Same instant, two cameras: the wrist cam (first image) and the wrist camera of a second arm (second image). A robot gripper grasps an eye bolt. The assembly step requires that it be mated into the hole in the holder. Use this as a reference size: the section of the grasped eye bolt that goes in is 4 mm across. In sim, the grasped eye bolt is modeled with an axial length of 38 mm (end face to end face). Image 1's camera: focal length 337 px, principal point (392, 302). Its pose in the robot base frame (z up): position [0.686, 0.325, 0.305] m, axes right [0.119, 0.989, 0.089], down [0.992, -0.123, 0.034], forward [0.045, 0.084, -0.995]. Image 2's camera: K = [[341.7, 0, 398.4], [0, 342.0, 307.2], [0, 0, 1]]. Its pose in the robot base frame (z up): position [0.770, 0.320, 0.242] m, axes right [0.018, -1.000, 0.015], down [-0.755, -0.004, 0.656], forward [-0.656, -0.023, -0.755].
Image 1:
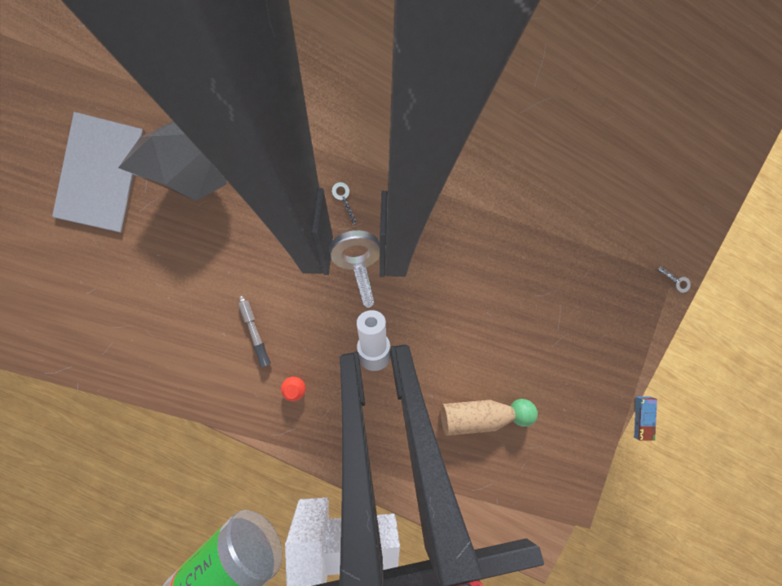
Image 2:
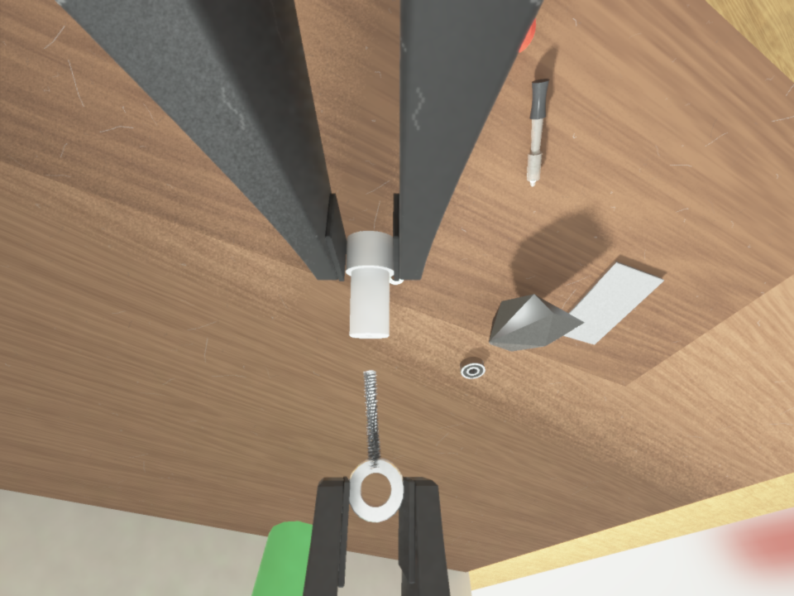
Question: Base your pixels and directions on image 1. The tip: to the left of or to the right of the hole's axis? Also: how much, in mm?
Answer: 0.2 mm left
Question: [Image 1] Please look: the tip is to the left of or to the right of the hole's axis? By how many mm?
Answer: 0.2 mm left
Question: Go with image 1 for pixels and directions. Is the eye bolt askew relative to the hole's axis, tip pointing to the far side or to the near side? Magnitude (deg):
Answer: 6.7° to the far side
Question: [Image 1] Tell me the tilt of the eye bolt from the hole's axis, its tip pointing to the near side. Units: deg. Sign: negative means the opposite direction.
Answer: -6.7
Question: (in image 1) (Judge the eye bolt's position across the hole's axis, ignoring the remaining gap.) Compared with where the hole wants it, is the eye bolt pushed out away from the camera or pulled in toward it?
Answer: Pushed out
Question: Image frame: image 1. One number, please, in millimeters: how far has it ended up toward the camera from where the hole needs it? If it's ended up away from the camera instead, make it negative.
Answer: -1.8 mm
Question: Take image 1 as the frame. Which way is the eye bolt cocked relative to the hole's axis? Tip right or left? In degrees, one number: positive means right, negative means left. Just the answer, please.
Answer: 4.2
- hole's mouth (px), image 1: (371, 321)
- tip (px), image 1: (368, 302)
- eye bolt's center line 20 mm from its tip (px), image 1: (360, 272)
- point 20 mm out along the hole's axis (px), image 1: (367, 289)
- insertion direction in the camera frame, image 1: [0.01, 0.60, 0.80]
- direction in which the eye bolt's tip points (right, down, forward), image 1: [0.06, 0.49, 0.87]
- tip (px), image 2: (369, 371)
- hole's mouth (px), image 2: (369, 336)
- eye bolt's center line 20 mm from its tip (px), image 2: (373, 445)
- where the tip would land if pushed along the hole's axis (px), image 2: (370, 337)
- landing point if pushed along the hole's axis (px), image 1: (370, 317)
